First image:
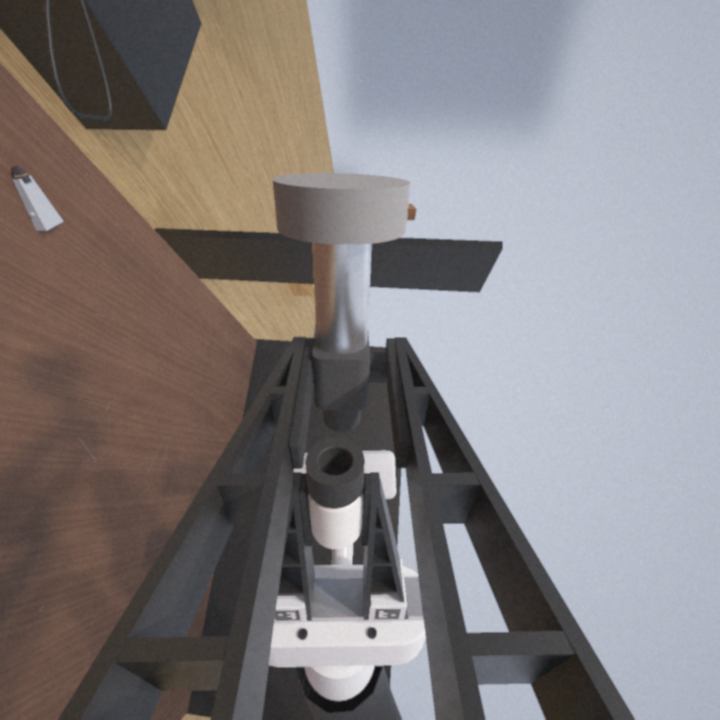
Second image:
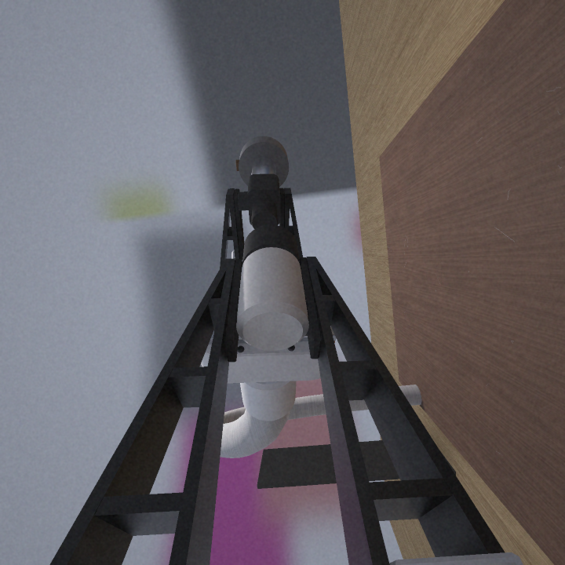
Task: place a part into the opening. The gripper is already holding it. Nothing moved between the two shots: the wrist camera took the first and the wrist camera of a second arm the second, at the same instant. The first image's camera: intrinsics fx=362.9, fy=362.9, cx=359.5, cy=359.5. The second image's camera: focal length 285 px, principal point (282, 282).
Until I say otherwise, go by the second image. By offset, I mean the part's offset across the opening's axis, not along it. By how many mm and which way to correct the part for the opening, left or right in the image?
2.4 mm right
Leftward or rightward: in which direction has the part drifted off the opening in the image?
Leftward
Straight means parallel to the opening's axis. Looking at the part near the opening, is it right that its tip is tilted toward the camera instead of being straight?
No
